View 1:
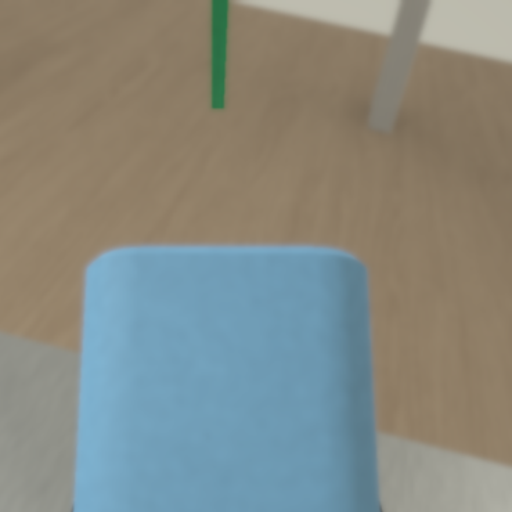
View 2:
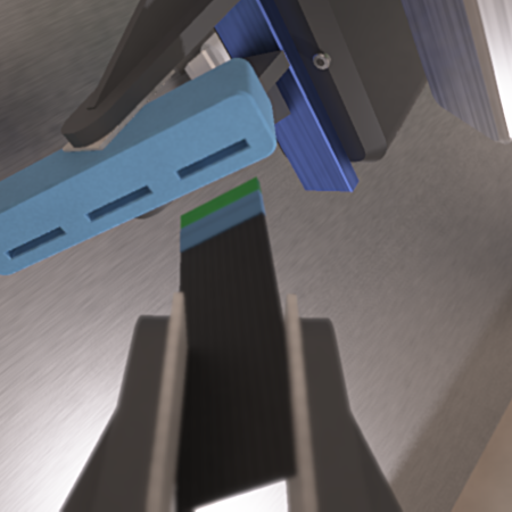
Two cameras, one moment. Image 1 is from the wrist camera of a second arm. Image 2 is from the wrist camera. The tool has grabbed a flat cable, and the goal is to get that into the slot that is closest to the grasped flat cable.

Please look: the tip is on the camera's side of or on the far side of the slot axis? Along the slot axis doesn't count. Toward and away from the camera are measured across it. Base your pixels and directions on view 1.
camera's side

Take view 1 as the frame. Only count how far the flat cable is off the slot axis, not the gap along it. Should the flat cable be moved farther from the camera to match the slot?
Yes

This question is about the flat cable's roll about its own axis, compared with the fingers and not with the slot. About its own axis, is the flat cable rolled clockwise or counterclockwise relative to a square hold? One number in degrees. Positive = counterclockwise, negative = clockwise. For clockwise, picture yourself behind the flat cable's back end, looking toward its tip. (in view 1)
30

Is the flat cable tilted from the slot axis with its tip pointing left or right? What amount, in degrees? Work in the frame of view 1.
0°

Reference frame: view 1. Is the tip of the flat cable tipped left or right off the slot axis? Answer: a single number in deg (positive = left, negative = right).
0

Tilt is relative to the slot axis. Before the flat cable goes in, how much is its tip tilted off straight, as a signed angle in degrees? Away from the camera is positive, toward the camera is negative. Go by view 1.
+3°

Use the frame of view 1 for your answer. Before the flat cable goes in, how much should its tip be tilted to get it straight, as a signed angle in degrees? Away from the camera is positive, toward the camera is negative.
-3°
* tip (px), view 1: (218, 56)
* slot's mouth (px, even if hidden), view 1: (187, 311)
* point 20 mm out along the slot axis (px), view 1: (190, 63)
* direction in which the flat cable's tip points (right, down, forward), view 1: [0.00, 0.98, -0.18]
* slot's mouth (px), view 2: (211, 159)
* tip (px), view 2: (219, 198)
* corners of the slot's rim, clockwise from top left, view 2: (175, 172), (244, 139), (249, 147), (180, 179)
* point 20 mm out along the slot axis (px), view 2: (208, 221)
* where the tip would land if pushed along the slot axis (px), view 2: (220, 144)
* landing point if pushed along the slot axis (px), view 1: (218, 298)

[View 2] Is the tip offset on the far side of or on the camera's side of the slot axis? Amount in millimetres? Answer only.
3.6 mm to the camera's side

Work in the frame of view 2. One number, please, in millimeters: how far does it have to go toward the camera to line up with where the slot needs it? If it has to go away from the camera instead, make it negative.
-3.6 mm

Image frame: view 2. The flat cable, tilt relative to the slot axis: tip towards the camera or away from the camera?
away

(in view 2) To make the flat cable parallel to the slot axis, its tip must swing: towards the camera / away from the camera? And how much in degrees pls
2° towards
